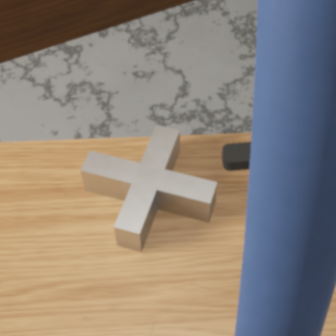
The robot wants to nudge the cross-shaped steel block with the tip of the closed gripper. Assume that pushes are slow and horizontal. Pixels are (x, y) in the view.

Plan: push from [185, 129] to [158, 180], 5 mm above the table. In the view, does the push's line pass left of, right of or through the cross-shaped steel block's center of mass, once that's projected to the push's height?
Through it

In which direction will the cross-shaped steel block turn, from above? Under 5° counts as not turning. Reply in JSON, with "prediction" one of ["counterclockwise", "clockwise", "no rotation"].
{"prediction": "no rotation"}
